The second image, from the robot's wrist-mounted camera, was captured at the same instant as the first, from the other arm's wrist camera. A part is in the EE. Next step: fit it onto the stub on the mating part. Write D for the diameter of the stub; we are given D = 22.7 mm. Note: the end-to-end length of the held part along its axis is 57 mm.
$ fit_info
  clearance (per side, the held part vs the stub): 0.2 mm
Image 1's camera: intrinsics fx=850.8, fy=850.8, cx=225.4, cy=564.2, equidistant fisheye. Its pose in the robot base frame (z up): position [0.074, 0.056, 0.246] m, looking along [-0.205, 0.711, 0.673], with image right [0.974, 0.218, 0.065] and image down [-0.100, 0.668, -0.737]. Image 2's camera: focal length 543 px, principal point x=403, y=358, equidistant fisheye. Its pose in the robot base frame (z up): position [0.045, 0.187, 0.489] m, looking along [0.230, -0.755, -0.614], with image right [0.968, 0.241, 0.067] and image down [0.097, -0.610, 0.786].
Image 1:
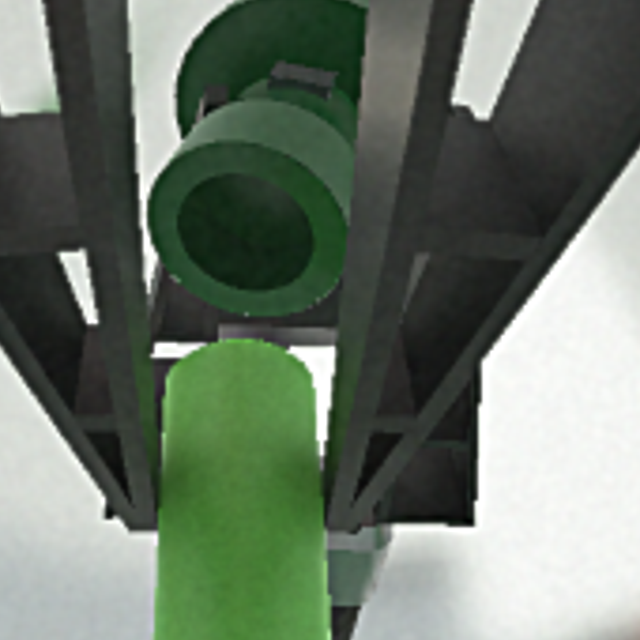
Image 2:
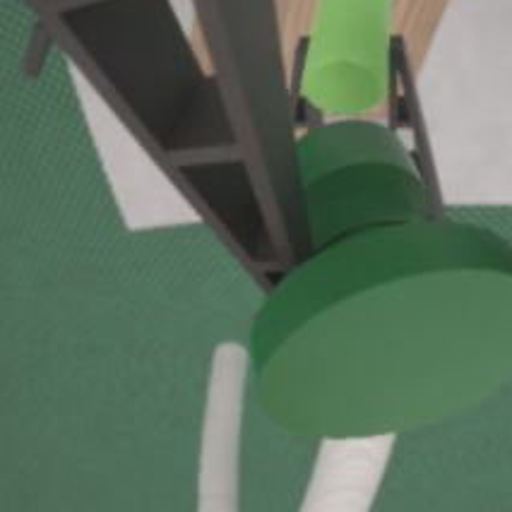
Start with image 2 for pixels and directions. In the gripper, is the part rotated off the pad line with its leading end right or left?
left

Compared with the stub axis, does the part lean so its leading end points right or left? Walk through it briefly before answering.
Leading end at x=342, y=175
50 mm back along its center line: x=398, y=339
If it were straight, that would be at x=329, y=363
The difference has a component of 65.7 px right
At about 5.05 px/mm, that's 65.7 / 5.05 = 13.0 mm
Its rear end leans asin(13.0 / 50) = 15° that way, so its leading end points left
=> left

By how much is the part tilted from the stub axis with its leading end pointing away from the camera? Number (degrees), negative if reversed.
10

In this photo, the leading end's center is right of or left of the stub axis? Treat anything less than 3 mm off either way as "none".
none

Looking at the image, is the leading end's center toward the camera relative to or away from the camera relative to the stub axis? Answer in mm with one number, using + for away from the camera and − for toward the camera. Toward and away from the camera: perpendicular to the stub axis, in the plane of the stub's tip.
8.7

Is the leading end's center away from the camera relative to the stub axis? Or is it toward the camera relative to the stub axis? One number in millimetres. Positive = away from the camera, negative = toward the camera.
8.7
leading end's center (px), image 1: x=244, y=234
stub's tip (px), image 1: x=240, y=379
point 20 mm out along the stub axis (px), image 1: x=239, y=288
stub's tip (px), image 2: x=344, y=89
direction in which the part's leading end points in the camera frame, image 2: [-0.28, -0.83, 0.48]
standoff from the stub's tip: 23.5 mm
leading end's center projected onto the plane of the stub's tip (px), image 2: x=348, y=113
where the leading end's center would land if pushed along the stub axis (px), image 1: x=246, y=340
